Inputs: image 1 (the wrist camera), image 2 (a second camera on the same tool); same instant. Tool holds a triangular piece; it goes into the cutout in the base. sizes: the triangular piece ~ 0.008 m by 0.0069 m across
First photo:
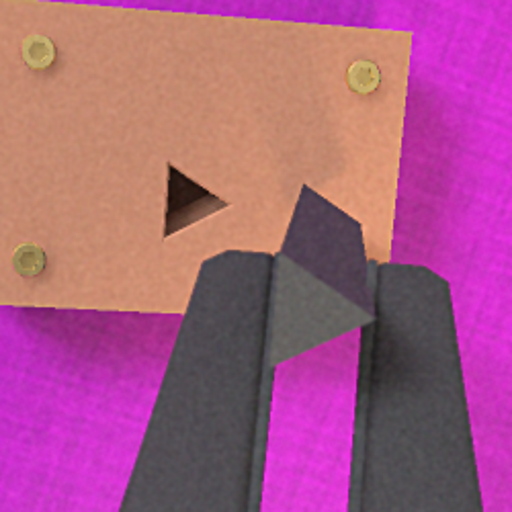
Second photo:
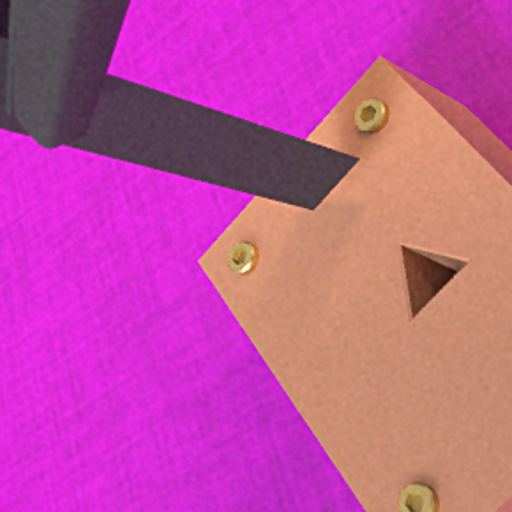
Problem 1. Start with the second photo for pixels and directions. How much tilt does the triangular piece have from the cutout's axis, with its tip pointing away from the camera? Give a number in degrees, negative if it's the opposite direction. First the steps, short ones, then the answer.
If it were straight, the triangular piece would be seen about 41° from end-on
It's seen about 29° from end-on
Its rear end leans 41 - 29 = 12° nearer to the camera, so its tip points further from the camera
So: 12

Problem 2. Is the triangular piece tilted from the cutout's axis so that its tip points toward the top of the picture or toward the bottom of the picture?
Up

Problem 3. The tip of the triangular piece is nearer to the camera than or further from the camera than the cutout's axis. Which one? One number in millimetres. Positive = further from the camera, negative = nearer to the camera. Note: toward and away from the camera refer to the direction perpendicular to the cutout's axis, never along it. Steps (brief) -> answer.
Tip at [323, 171], cutout at [425, 274]
Gap along the axis ≈ 6.2 mm
Pushed straight in, it lands at [356, 187]
Its miss has a component of 100.3 px further from the camera
Scale that way ≈ 7.47 px/mm
Offset = 100.3 / 7.47 = 13.4 mm
So: 13.4
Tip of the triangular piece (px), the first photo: [320, 220]
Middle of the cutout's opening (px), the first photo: [188, 202]
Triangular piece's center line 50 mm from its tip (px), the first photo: [313, 272]
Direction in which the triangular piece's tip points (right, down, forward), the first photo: [0.07, -0.22, 0.97]
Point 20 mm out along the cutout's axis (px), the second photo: [311, 221]
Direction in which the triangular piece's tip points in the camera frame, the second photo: [0.67, 0.19, 0.72]
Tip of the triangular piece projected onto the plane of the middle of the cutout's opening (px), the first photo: [308, 214]

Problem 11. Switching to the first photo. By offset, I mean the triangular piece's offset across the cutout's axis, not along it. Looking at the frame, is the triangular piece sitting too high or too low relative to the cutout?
Too low

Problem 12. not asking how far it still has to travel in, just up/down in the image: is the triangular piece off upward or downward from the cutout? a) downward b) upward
a
